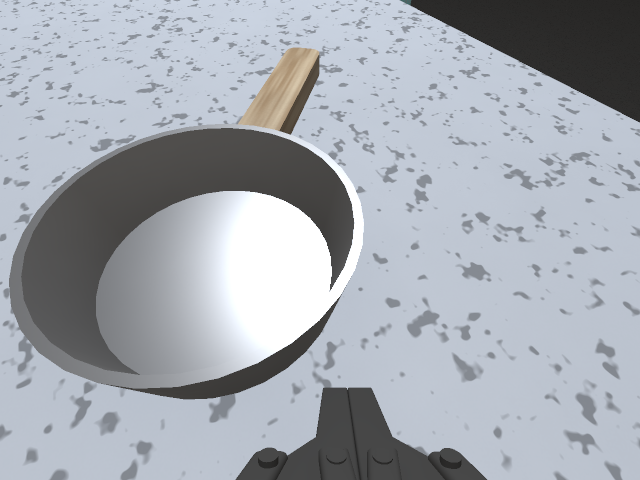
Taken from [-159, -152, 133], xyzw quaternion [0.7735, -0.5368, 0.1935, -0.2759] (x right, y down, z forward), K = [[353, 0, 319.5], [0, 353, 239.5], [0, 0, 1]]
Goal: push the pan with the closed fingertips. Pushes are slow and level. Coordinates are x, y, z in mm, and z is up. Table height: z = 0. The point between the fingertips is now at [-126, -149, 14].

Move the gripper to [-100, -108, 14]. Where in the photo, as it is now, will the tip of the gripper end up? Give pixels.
[265, 294]

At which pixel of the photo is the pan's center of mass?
[221, 240]

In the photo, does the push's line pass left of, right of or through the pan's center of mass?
Through it

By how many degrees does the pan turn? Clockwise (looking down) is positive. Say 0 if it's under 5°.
0

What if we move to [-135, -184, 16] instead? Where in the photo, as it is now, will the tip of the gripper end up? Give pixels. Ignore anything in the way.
[458, 476]
